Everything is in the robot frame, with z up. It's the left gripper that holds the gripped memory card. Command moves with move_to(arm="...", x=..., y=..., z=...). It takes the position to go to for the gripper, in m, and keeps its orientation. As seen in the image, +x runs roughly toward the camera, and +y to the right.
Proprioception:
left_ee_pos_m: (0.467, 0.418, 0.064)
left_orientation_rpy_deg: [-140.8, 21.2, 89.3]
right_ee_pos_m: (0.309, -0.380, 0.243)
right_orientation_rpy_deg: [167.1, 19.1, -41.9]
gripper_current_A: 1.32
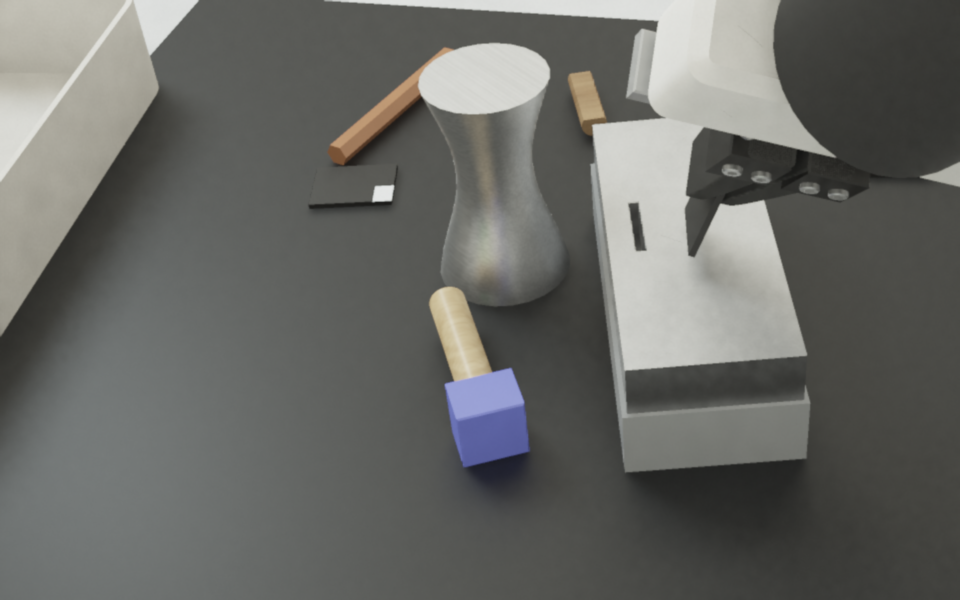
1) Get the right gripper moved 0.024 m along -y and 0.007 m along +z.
move_to(arm="right", x=0.309, y=-0.404, z=0.250)

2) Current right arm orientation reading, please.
[167.1, 19.1, -41.9]

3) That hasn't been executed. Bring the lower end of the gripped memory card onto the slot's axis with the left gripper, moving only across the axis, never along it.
move_to(arm="left", x=0.455, y=0.403, z=0.064)
